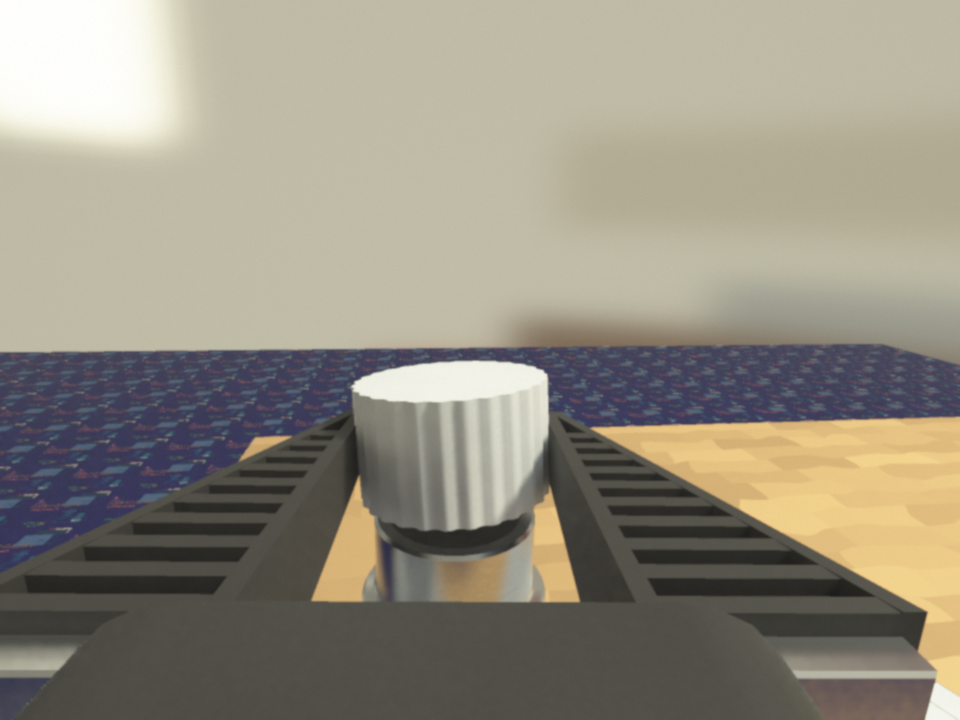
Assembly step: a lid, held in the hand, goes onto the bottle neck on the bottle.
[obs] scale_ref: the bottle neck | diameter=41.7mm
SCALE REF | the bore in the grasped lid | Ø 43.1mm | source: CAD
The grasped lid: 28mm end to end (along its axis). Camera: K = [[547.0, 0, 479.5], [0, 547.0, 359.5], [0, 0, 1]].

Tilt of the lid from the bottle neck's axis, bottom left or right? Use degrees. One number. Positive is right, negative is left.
4

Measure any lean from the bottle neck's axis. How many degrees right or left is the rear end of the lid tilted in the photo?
4° left.

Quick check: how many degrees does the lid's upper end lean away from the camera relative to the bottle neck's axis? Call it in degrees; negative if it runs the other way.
5

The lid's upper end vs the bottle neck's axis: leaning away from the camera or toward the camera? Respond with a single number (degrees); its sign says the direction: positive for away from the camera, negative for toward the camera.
5
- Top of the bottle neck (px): (455, 510)
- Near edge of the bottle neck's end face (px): (454, 556)
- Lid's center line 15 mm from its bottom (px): (453, 430)
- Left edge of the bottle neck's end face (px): (378, 510)
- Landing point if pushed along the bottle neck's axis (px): (456, 510)
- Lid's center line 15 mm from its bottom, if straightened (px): (456, 432)
